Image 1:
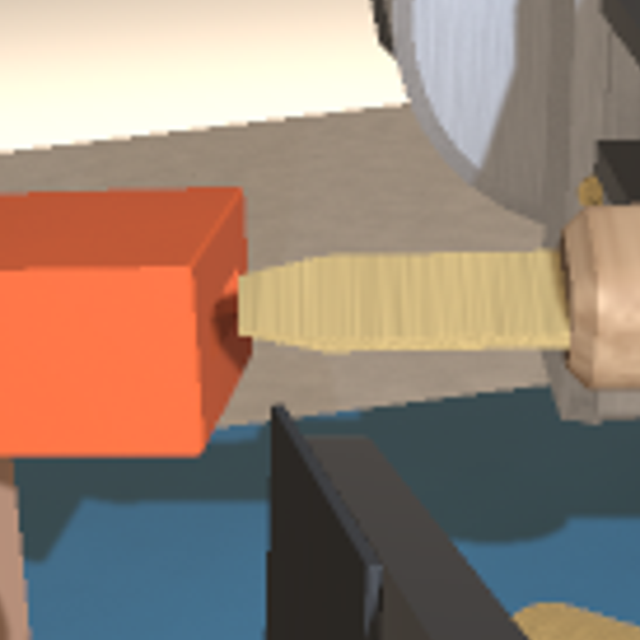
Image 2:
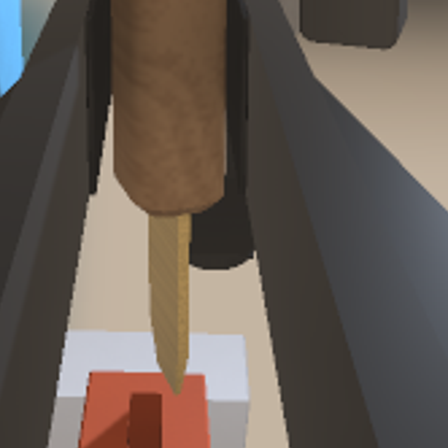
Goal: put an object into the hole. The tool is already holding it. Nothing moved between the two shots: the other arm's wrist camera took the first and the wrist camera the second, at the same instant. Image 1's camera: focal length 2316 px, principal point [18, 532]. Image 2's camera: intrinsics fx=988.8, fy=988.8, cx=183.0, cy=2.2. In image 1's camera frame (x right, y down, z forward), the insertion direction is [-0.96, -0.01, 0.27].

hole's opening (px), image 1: [224, 314]
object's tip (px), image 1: [238, 304]
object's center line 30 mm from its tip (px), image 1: [563, 298]
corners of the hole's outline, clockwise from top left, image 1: [237, 268], [239, 313], [211, 363], [208, 315]
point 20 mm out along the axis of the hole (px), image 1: [431, 311]
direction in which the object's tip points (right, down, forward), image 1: [-0.99, 0.01, 0.12]
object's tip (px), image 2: [168, 378]
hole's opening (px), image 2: [145, 422]
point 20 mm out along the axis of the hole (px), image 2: [150, 287]
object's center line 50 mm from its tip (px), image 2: [167, 61]
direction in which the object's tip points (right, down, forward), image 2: [0.00, 0.97, 0.26]
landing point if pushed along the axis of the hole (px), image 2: [167, 395]
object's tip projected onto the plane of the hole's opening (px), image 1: [209, 305]
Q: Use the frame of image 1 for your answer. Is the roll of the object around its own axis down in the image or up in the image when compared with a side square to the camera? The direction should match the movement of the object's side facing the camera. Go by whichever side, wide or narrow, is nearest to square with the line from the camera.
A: down
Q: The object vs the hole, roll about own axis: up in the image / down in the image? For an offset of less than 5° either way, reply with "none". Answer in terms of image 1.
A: down
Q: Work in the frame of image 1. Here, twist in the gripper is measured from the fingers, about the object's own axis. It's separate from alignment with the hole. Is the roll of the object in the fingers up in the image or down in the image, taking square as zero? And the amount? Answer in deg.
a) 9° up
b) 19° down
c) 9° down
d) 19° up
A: b
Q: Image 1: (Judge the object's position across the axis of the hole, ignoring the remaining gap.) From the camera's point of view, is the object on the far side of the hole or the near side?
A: The near side
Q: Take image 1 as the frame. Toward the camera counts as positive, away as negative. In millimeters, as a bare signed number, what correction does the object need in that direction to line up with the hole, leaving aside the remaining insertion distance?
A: -8.1
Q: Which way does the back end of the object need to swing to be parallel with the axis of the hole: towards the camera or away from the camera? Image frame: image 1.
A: towards
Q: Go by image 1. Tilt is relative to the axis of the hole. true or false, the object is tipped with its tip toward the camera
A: true
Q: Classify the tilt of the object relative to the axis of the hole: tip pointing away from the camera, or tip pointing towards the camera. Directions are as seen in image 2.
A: away
